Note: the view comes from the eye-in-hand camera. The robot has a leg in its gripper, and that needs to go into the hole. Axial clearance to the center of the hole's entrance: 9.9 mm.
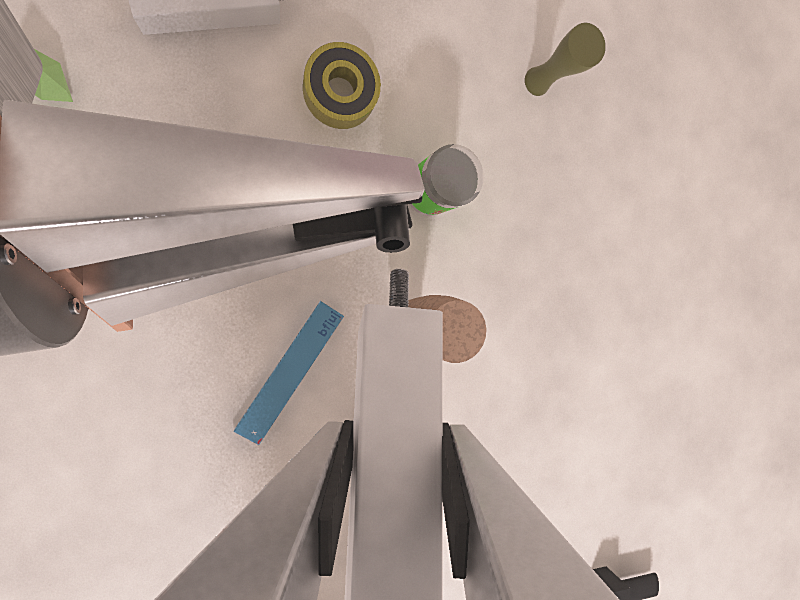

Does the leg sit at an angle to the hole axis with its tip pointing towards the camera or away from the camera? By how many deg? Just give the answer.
5° away

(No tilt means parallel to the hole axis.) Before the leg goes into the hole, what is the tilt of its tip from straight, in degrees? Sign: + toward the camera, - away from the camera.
-5°

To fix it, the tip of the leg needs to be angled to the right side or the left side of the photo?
It needs to be angled to the left side.

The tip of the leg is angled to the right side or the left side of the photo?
It is angled to the right side.

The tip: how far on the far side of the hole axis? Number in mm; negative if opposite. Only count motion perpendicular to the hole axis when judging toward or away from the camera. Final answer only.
0.1

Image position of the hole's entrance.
(393, 244)

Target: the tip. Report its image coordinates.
(399, 272)

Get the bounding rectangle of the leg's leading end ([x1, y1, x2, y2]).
[390, 268, 408, 277]

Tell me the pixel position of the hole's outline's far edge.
(393, 249)

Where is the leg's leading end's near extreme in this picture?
(399, 268)

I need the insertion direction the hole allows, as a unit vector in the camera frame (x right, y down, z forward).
[-0.08, -0.93, 0.36]

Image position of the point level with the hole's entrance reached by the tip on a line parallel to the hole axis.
(397, 244)
